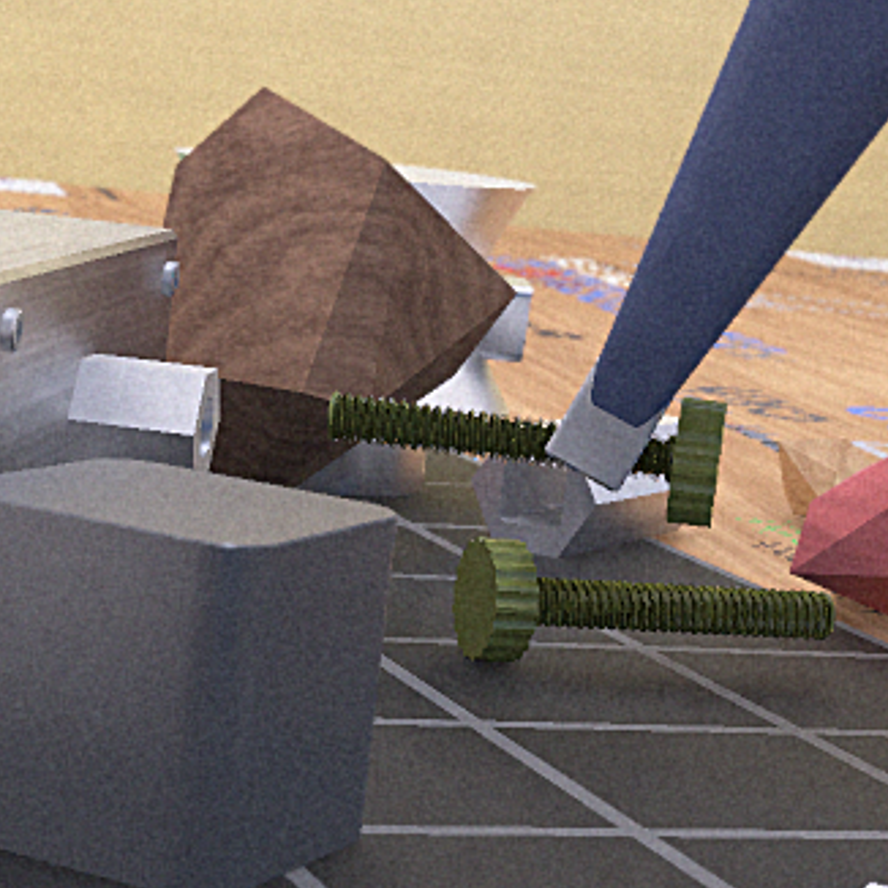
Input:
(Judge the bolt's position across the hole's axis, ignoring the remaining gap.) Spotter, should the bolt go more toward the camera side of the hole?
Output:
Yes

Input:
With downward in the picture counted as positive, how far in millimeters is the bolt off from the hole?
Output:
-3.1 mm

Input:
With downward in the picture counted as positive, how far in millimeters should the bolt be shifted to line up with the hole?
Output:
+3.1 mm
